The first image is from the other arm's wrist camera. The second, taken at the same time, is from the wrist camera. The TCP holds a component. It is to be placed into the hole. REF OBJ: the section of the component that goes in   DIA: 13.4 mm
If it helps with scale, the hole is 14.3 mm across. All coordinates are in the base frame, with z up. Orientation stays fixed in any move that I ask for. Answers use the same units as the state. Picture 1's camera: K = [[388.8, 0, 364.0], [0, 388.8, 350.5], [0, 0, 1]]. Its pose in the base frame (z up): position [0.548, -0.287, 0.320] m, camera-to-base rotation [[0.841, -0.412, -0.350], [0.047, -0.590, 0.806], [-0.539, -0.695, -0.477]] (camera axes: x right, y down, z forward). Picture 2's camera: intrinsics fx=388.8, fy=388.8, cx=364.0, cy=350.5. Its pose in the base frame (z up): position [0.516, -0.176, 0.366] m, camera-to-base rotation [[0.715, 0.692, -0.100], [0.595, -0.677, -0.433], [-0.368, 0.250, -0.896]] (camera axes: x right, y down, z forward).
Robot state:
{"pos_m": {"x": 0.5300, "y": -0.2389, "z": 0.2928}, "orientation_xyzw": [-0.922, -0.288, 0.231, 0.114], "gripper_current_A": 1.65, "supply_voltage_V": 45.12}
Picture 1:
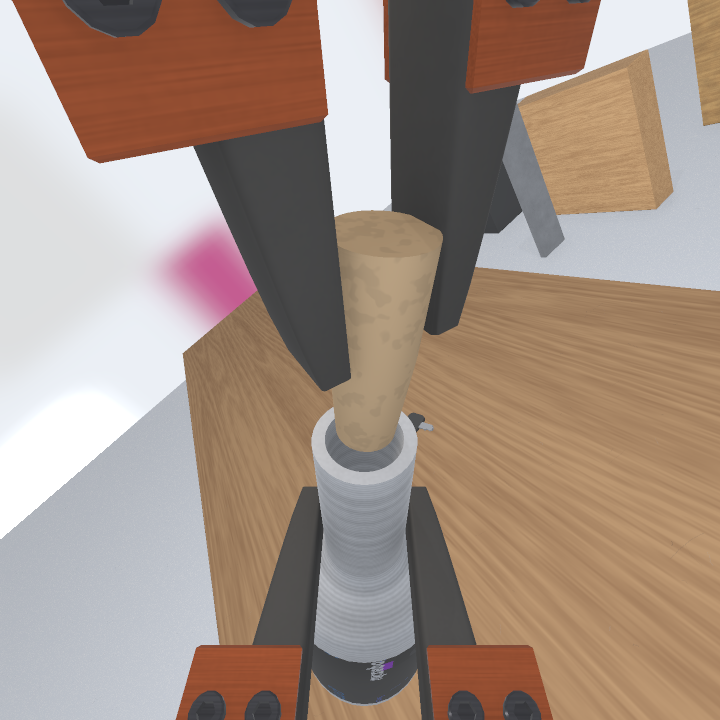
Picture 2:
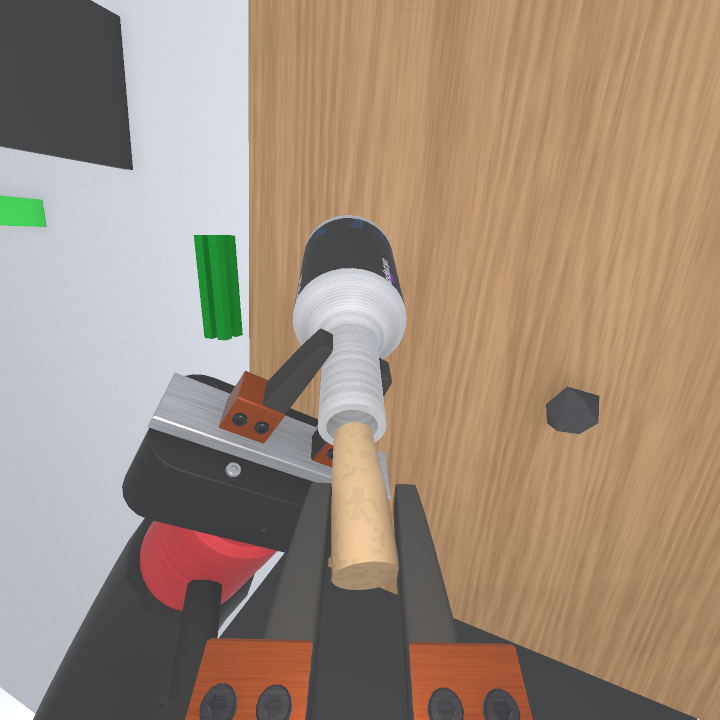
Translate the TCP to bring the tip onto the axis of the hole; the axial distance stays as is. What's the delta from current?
{"x": -0.0002, "y": -0.0002, "z": 0.0001}

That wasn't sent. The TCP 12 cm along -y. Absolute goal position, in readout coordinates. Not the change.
{"x": 0.5300, "y": -0.3589, "z": 0.2928}
